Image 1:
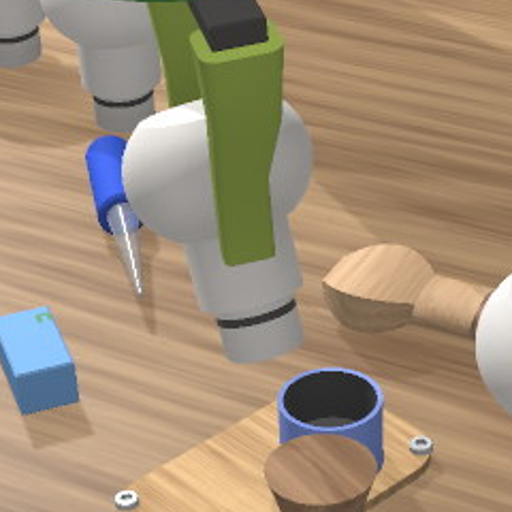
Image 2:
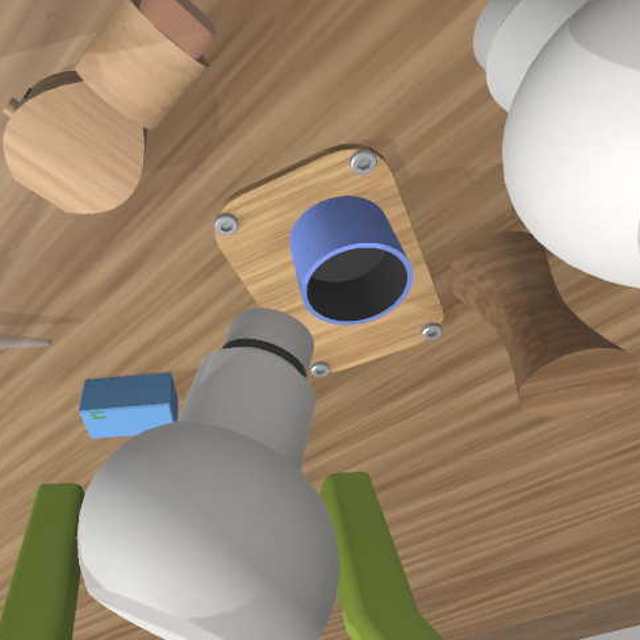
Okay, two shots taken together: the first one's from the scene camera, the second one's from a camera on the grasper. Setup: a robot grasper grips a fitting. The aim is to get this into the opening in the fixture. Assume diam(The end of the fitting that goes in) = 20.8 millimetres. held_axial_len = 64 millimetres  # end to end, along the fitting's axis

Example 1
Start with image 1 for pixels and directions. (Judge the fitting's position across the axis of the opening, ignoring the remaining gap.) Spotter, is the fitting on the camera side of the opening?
No
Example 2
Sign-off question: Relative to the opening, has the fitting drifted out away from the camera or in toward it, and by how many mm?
Out away from the camera, 16.7 mm
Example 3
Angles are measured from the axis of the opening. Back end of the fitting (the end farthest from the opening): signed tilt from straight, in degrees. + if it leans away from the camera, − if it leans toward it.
19°
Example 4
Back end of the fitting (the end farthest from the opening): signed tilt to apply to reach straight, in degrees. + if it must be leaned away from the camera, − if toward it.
-19°
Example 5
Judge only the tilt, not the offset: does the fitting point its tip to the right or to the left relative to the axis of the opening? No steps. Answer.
right
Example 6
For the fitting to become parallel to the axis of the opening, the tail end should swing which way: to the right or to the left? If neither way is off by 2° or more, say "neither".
right
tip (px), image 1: (266, 349)
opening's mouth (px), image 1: (330, 398)
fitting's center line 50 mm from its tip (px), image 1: (216, 162)
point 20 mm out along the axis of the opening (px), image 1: (327, 333)
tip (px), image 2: (272, 334)
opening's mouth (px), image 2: (356, 286)
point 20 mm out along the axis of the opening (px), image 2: (379, 350)
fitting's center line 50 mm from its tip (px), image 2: (204, 545)
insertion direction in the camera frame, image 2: [-0.01, -0.63, 0.78]
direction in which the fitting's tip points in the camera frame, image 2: [0.34, -0.69, 0.64]
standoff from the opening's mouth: 4.2 mm
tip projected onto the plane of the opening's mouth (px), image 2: (270, 322)
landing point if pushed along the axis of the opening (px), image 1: (266, 362)
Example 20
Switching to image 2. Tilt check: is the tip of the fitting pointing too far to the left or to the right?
right
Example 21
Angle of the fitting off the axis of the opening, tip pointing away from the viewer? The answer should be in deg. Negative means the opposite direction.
-1
